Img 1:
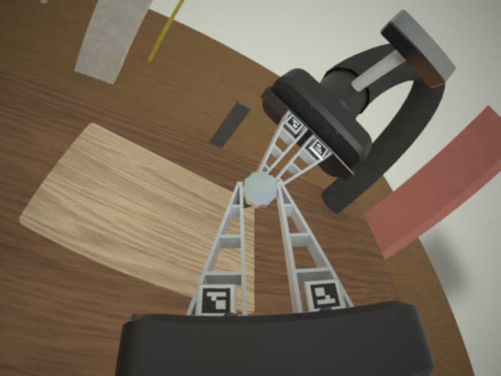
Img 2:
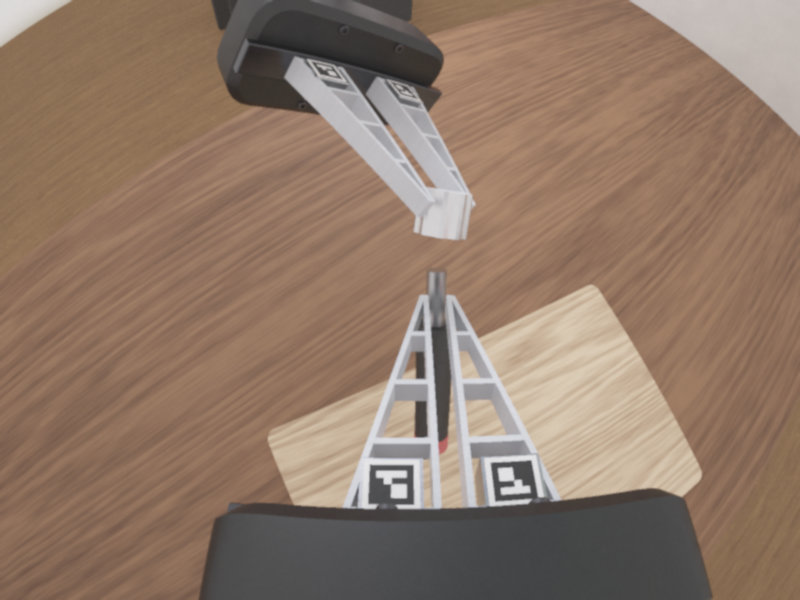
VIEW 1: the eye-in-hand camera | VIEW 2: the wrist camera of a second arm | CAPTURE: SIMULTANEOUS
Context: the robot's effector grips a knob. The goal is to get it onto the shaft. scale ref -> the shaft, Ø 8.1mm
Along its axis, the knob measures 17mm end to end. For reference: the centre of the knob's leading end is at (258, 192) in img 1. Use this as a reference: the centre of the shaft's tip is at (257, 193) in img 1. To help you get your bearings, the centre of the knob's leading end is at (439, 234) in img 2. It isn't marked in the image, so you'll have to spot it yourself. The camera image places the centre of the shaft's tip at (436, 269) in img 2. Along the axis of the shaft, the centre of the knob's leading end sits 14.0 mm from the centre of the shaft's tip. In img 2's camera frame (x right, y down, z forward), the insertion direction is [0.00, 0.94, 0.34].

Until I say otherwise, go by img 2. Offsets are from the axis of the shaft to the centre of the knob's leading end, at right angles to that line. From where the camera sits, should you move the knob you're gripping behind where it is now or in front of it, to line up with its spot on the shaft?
In front
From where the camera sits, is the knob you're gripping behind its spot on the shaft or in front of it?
Behind
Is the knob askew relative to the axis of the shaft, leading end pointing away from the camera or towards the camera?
Towards
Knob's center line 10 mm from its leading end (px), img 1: (259, 190)
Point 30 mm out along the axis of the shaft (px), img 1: (266, 189)
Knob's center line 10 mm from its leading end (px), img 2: (443, 208)
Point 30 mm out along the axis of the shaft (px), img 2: (438, 193)
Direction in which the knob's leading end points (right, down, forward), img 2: [-0.12, 0.94, 0.31]
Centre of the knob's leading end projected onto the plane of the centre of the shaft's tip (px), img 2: (438, 268)
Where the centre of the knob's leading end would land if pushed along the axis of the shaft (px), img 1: (254, 194)
